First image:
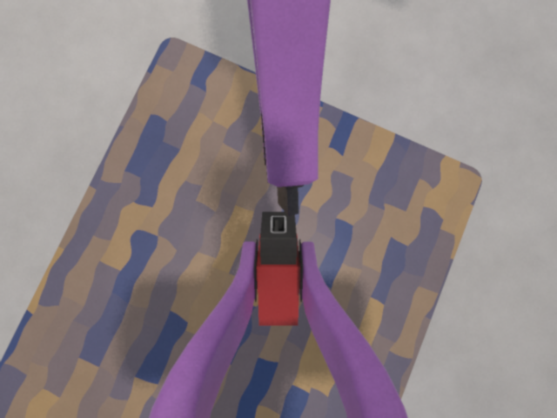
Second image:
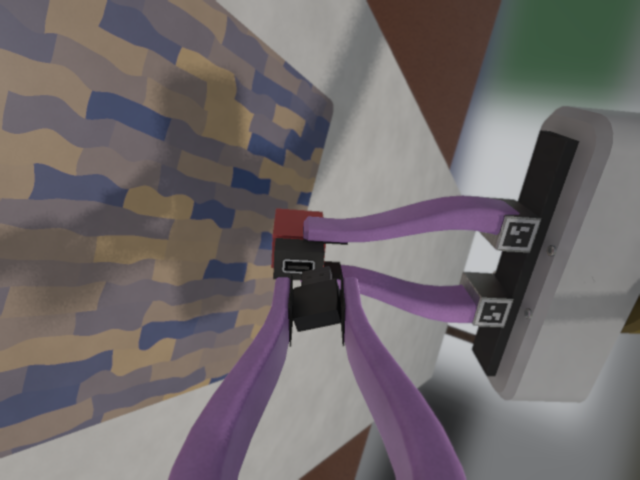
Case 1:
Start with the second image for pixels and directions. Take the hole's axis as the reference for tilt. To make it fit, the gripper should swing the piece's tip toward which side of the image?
Left

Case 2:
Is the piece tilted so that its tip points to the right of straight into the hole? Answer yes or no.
yes

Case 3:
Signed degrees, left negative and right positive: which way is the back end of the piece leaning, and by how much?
-2.4°

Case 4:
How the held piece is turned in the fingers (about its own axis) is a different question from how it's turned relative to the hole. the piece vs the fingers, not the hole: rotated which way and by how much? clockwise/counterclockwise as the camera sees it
counterclockwise, 14.6°

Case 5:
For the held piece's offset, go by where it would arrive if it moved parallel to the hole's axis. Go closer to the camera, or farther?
Farther.

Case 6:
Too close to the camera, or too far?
Too close.

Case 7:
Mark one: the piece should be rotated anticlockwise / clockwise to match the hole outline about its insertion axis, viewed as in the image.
clockwise

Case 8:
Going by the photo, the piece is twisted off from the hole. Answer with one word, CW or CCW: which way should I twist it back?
CW

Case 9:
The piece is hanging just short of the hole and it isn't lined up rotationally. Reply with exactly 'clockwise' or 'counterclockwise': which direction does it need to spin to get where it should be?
clockwise

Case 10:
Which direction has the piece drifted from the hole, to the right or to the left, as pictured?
It has drifted to the right.

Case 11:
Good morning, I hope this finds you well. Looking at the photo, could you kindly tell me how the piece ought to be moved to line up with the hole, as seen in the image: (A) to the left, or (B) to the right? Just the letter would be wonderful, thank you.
A

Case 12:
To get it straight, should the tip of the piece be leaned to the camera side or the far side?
Lean it 2.7° to the far side.

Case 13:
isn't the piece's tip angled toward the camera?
yes

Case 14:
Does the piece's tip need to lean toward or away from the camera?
It needs to lean away from the camera.
